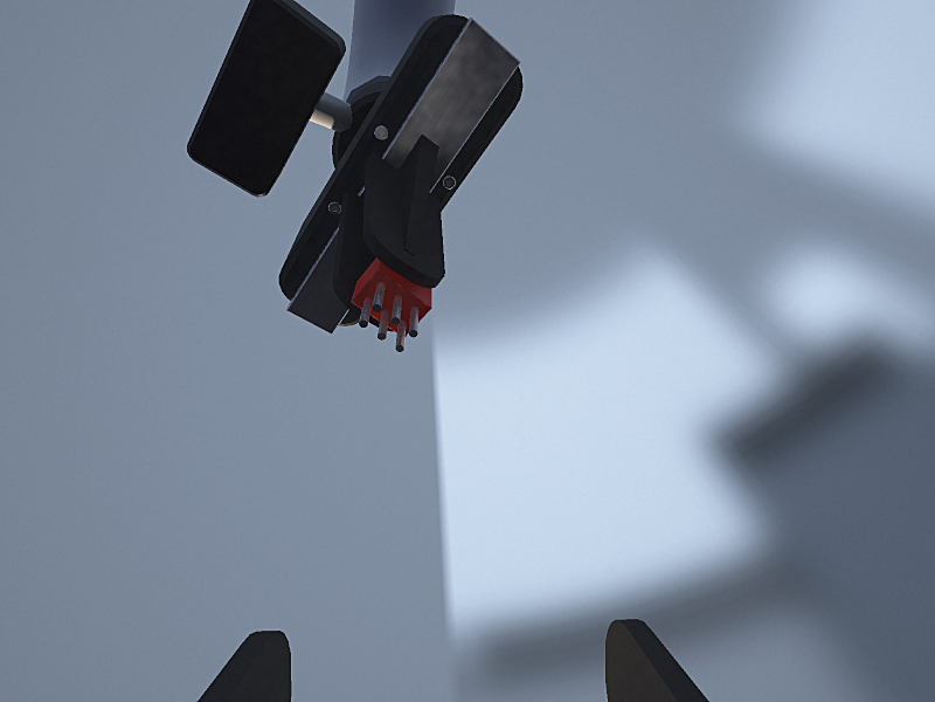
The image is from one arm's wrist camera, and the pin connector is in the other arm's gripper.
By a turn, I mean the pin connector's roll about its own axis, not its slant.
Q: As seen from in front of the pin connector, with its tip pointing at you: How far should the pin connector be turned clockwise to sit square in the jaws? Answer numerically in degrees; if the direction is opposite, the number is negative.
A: -4
